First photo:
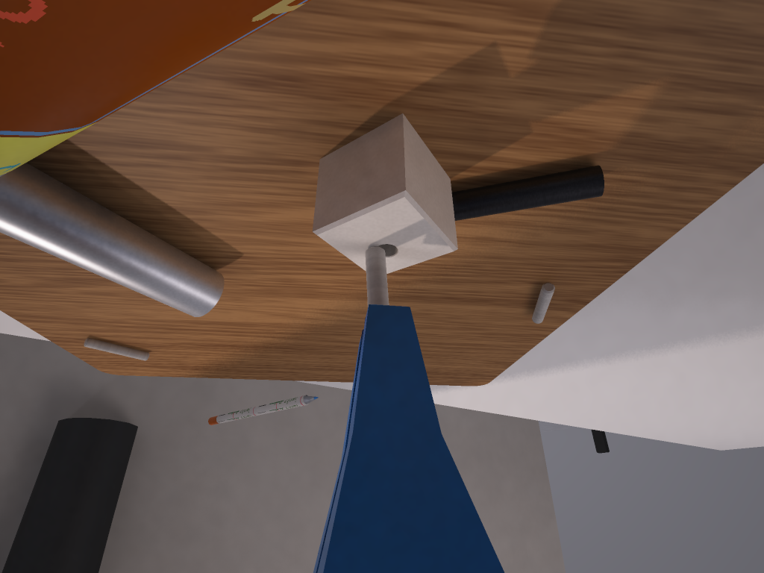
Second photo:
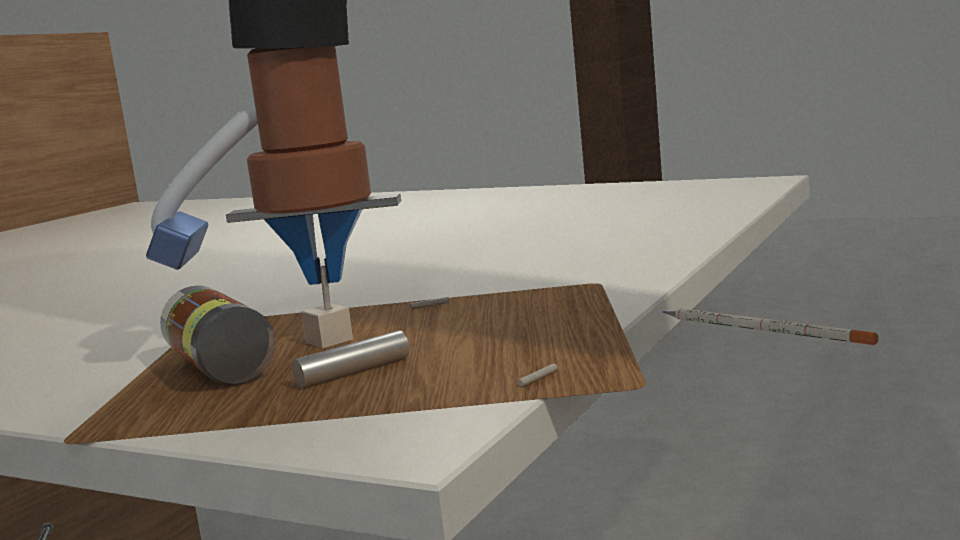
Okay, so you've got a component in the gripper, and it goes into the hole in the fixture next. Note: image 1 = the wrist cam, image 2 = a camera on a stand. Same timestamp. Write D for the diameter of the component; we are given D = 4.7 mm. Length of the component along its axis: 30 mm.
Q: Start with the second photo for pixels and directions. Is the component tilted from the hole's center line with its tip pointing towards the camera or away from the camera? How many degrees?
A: Towards, 3°
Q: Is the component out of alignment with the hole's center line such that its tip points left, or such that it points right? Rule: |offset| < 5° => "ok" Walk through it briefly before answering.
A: Tip at (327, 309)
30 mm back along its center line: (323, 266)
If it were straight, that would be at (321, 267)
The difference has a component of 1.8 px right
At about 1.47 px/mm, that's 1.8 / 1.47 = 1.2 mm
Its tail end leans asin(1.2 / 30) = 2° that way, so its tip points left
=> ok
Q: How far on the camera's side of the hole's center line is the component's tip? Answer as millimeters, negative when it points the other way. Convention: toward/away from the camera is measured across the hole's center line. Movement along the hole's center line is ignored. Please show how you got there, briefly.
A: The second photo: tip at (327, 309), hole at (328, 308)
The first photo: tip at (375, 250), hole at (386, 250)
Let g be the gap along the axis, d the offset away from the second photo's camera, and s the offset to the right in the second photo
s ≈ -0.9 mm
In the second photo it looks -0.3 mm out along the axis: 0.97 g + 0.23 d = -0.3
In the first photo it looks -2.7 mm across the axis (right is positive): 1.0 d + 0.08 s = -2.7
Solving: g = 0.3 mm, d = -2.6 mm
=> 2.6
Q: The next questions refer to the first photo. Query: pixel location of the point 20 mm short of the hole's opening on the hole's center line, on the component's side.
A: (387, 328)
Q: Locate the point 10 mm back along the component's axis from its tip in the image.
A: (377, 288)
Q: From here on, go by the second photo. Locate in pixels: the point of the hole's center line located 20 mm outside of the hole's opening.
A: (324, 280)
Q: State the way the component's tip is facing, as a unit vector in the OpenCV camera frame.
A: [0.08, 0.99, 0.15]
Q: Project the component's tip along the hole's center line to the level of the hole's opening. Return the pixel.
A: (327, 309)
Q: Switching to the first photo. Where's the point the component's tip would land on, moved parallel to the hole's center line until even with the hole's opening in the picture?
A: (375, 249)
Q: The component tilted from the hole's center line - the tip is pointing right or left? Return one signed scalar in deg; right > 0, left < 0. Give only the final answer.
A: -3
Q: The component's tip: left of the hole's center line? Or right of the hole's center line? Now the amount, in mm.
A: Left, 2.7 mm
